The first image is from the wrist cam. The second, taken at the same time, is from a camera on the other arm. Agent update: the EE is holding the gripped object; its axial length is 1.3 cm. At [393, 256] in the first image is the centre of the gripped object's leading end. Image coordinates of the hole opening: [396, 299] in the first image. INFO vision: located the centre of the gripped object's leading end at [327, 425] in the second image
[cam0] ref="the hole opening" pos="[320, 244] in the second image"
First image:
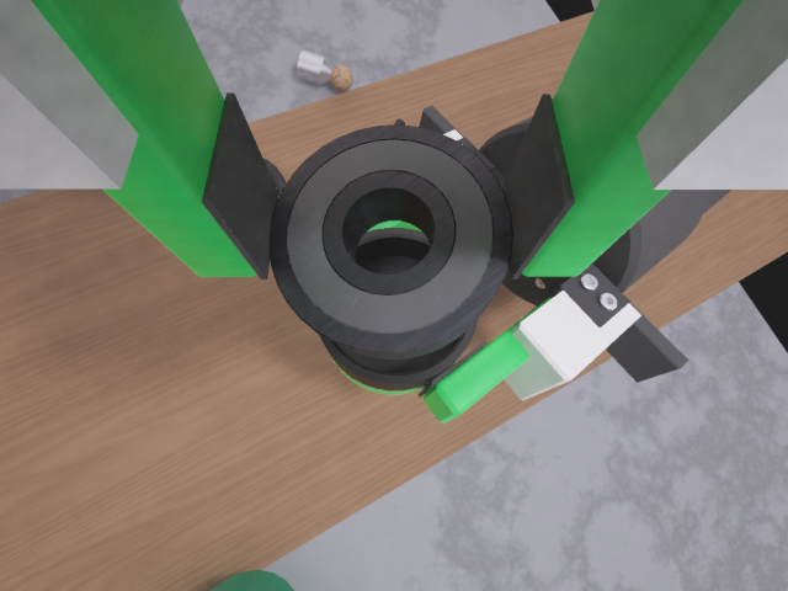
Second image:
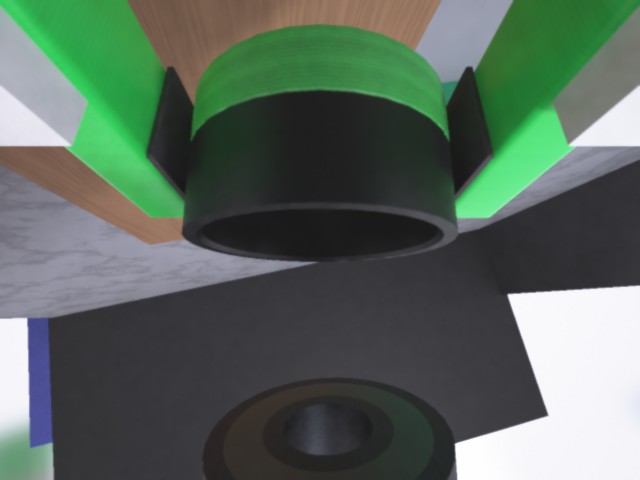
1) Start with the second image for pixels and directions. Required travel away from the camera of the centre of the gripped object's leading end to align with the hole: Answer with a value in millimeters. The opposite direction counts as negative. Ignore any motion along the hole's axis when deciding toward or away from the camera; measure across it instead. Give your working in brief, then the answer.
The second image: leading end at [327, 425], hole at [320, 244]
The first image: leading end at [393, 256], hole at [396, 299]
Let g be the gap along the axis, d the offset away from the second image's camera, and s the offset to the right in the second image
s ≈ 1.3 mm
In the second image it looks 31.6 mm out along the axis: 0.98 g + 0.2 d = 31.6
In the first image it looks -1.5 mm across the axis (right is positive): -0.73 d + 0.68 s = -1.5
Solving: g = 31.6 mm, d = 3.3 mm
Answer: -3.3
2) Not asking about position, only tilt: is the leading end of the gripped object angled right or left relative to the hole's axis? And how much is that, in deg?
3 degrees left
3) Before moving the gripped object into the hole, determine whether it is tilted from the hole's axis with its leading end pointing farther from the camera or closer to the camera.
closer
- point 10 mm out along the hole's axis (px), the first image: [397, 285]
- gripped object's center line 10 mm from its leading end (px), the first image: [389, 237]
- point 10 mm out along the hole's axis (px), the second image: [320, 299]
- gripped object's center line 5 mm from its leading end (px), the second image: [329, 455]
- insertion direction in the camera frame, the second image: [0.00, -0.98, 0.21]
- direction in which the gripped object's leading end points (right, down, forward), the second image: [-0.05, -1.00, 0.05]
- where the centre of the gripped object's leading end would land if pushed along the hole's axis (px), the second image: [326, 247]
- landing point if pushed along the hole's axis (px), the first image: [389, 309]
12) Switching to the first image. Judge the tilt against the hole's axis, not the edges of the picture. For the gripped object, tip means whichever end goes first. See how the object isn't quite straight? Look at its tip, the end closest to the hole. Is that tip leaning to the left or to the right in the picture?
Right
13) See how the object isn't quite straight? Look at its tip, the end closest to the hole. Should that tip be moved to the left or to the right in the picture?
Left
